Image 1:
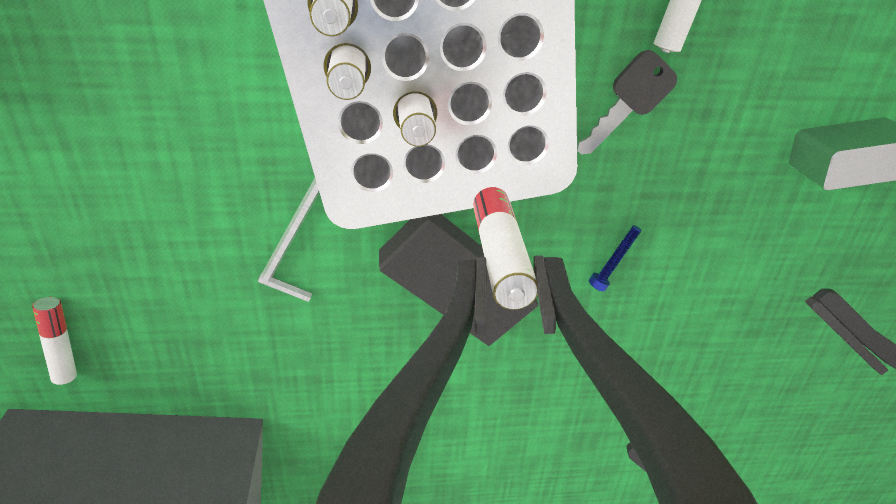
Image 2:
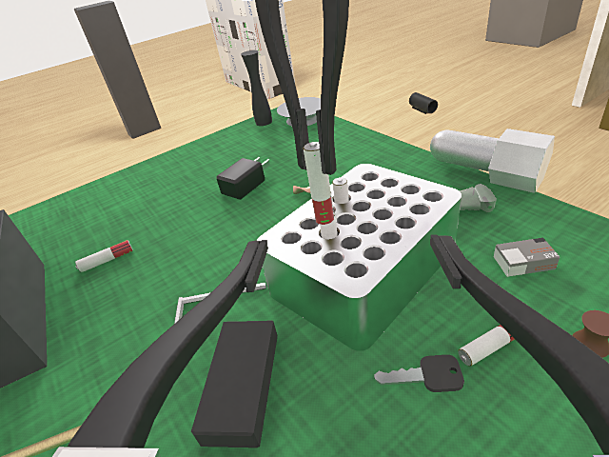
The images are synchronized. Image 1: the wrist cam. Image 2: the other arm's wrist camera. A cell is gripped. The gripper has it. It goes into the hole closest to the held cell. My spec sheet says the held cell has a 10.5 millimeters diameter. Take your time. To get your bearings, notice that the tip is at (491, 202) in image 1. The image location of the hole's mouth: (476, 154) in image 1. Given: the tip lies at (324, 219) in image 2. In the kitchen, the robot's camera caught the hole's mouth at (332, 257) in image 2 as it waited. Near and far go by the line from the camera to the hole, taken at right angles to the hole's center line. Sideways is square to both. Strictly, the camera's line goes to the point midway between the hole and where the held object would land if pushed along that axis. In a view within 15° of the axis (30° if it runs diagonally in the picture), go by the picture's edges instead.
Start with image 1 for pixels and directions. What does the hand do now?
Swing the cell's rear end 2 degrees right, pivoting on its tip. Move the cell 0.9 mm right and 1.9 mm towards the camera. Then slide it straight in.
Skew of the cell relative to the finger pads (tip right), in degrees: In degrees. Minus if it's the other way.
-7
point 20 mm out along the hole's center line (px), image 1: (486, 181)
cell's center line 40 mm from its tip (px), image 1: (513, 282)
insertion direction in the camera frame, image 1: [-0.11, -0.54, 0.83]
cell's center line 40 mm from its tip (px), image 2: (314, 153)
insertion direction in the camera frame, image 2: [0.13, 0.78, 0.62]
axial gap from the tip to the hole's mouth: 29.8 mm
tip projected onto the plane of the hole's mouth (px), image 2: (330, 259)
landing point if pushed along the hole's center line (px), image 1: (475, 160)
